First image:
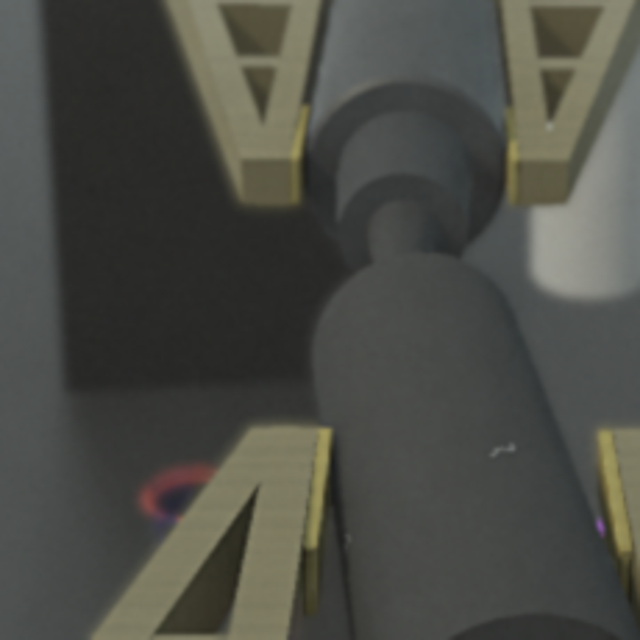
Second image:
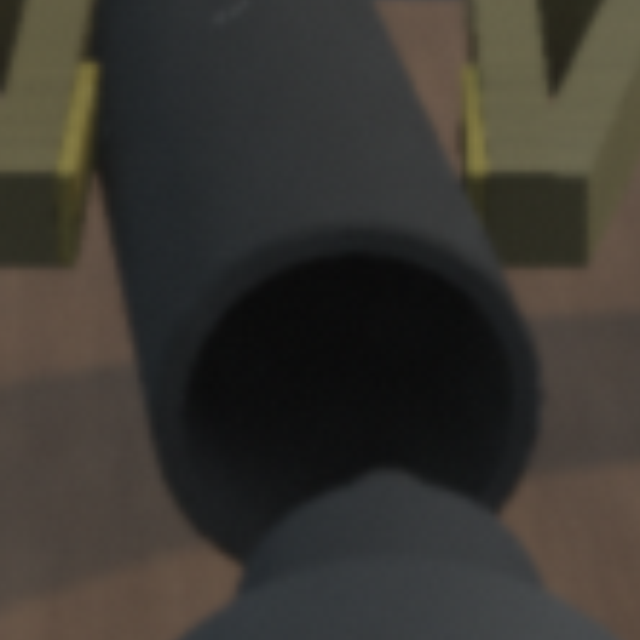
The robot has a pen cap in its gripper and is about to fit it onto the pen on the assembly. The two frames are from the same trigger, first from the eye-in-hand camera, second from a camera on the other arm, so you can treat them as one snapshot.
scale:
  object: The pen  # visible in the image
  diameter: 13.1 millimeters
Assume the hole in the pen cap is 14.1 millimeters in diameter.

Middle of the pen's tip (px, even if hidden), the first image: (400, 280)
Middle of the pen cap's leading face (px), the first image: (416, 349)
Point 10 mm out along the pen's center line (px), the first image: (398, 333)
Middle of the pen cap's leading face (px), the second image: (349, 409)
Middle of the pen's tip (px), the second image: (387, 517)
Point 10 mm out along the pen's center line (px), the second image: (384, 415)
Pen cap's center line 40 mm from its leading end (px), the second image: (247, 106)
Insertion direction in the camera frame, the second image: [0.00, 0.19, -0.98]
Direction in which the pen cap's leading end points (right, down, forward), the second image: [0.13, 0.19, -0.97]
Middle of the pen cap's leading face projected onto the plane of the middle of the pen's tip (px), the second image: (350, 528)
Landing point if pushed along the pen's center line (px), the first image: (417, 285)
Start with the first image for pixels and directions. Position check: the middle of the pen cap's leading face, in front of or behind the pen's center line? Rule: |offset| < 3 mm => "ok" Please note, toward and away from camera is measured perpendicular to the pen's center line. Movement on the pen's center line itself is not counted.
ok
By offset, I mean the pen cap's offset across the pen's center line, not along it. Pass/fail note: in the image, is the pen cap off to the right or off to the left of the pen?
Off to the right
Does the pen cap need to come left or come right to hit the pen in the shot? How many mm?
Left, 1.5 mm
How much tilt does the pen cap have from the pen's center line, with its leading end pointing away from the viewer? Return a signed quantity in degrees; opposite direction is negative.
0
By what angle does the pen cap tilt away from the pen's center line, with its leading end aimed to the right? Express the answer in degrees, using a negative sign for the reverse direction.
-7
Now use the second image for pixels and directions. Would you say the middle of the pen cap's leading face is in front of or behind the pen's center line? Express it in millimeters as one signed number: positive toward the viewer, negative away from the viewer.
-0.4
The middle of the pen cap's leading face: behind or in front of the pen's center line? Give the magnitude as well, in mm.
Behind, 0.4 mm
